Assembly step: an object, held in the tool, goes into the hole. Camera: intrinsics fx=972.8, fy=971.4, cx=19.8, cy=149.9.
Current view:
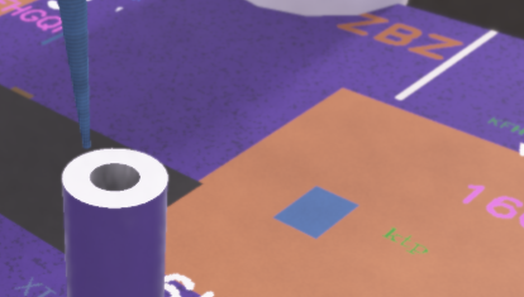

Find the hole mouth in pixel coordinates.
(114, 176)
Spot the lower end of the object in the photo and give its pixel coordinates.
(86, 146)
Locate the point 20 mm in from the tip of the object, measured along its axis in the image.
(76, 38)
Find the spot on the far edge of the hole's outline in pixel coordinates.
(114, 163)
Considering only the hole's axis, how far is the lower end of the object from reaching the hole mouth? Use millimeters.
14.6 mm
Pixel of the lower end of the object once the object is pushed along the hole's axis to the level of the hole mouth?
(88, 215)
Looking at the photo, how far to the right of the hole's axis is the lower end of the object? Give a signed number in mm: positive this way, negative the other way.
-4.9
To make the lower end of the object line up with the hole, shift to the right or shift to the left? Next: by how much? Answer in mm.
Right, 4.9 mm
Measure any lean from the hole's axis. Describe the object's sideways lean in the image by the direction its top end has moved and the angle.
Left, 4°
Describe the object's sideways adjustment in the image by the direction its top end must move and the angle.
Right, 4°
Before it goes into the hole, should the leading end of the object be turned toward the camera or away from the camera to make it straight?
away
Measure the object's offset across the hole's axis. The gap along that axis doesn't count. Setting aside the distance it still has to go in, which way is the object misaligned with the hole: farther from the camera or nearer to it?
Nearer
